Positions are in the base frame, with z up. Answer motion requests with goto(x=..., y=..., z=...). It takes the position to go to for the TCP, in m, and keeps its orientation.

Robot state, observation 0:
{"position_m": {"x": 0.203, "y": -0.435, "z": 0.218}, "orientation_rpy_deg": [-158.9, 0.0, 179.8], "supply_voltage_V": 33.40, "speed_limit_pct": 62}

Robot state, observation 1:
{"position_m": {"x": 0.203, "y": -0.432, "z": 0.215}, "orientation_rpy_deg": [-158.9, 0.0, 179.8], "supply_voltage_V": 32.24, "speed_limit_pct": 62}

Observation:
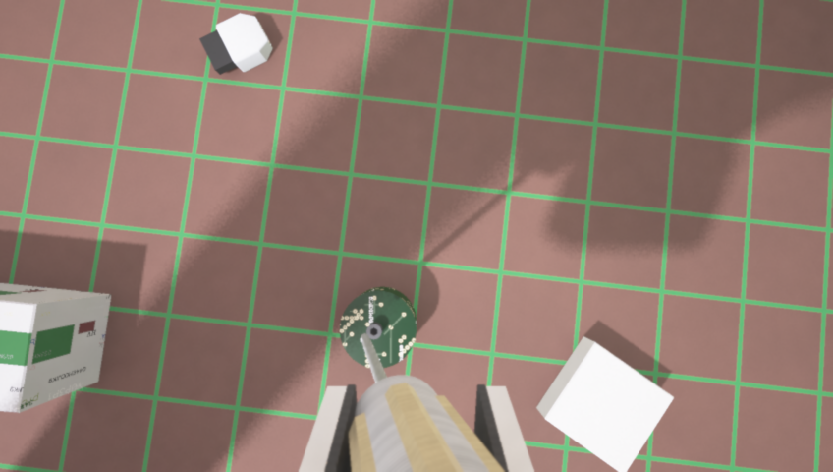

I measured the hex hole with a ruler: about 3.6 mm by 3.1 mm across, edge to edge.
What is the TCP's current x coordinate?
0.203 m
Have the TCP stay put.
goto(x=0.203, y=-0.432, z=0.215)
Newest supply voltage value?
32.24 V
